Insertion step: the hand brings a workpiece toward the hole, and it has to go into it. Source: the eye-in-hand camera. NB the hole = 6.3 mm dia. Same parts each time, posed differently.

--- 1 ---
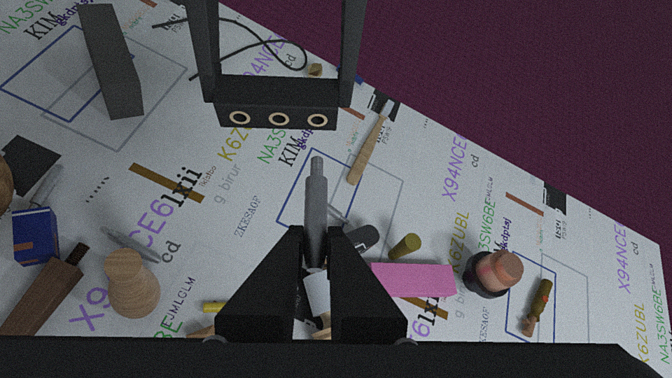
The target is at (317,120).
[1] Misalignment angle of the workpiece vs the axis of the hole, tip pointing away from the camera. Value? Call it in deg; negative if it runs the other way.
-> 0
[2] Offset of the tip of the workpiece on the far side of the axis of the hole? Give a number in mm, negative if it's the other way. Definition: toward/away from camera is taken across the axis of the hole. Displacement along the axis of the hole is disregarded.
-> -2.4

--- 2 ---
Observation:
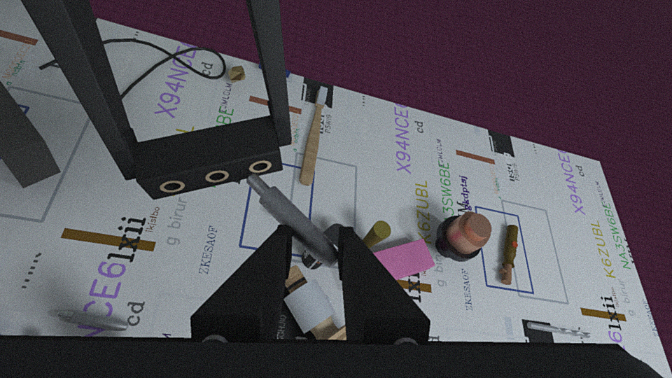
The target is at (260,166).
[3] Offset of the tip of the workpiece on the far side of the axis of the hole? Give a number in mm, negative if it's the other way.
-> 0.5

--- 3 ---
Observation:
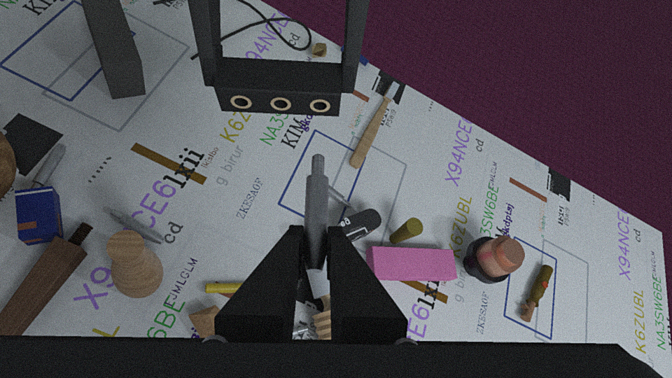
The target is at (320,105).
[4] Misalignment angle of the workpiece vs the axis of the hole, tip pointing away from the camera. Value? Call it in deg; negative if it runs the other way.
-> 0
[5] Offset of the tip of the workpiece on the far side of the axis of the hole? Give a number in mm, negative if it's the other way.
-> 0.0

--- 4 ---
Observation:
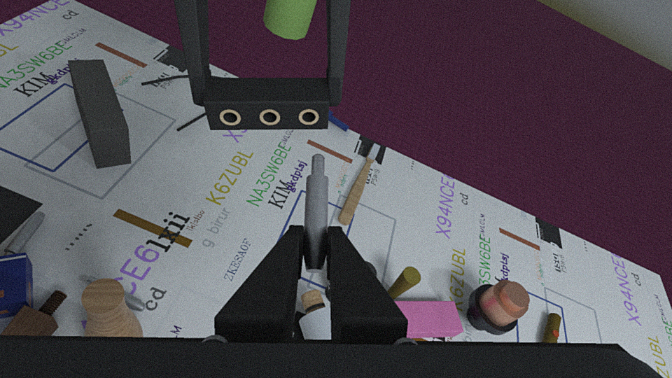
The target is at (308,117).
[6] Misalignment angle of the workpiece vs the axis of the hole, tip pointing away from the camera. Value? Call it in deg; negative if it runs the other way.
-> -13
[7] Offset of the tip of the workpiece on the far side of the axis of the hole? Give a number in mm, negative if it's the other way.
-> 1.3

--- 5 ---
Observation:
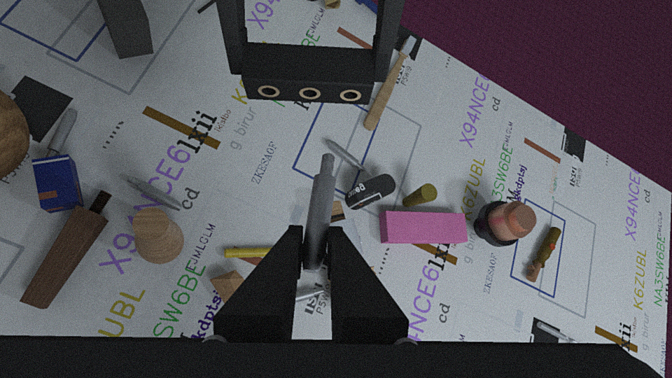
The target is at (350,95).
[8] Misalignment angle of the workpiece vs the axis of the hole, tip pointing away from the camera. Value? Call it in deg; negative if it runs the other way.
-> 6
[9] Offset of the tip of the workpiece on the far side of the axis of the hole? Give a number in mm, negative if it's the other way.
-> 2.2

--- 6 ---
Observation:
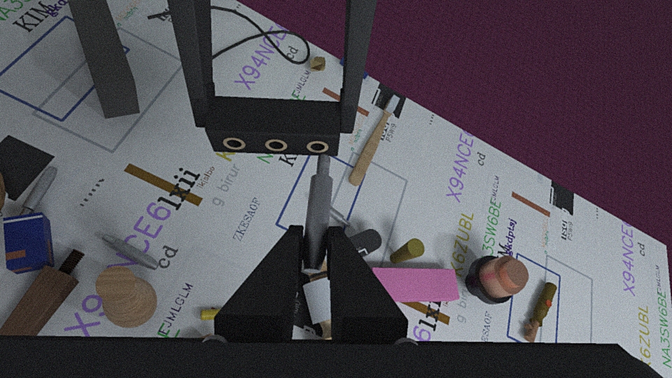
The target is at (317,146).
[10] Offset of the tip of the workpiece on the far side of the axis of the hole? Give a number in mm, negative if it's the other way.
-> 0.0

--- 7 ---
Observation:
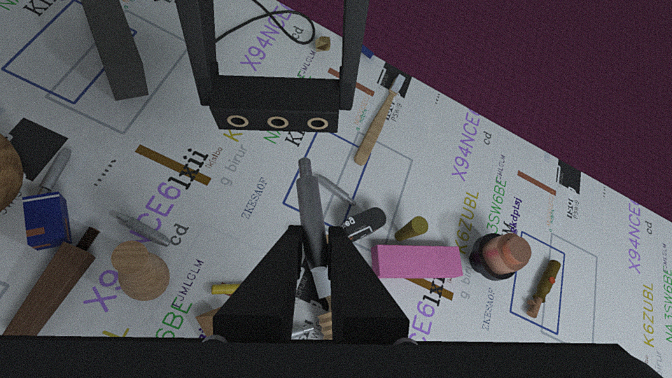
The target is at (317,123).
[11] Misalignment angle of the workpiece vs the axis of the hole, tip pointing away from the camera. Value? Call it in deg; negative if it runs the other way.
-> 7
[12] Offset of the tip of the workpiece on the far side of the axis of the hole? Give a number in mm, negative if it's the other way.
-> 1.4

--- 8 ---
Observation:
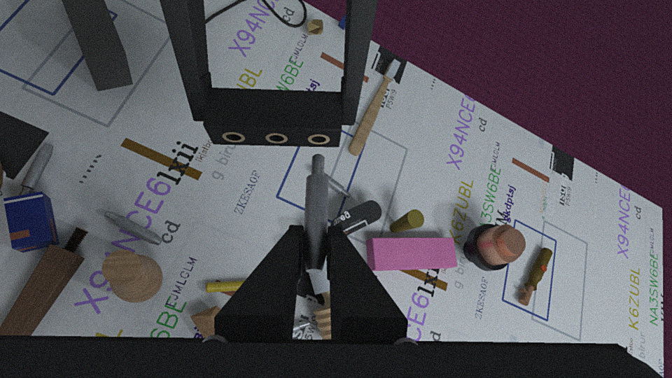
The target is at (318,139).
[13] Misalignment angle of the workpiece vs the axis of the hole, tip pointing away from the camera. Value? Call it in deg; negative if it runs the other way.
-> 6
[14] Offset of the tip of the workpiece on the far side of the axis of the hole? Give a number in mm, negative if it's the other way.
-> 3.6
